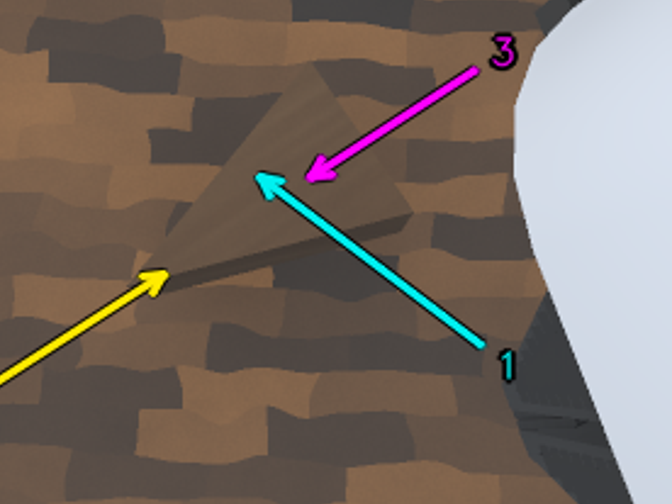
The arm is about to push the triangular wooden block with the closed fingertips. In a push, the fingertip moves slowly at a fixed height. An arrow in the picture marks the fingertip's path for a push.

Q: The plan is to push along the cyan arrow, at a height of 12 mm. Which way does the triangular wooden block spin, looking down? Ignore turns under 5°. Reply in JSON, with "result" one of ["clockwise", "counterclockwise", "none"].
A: {"result": "counterclockwise"}
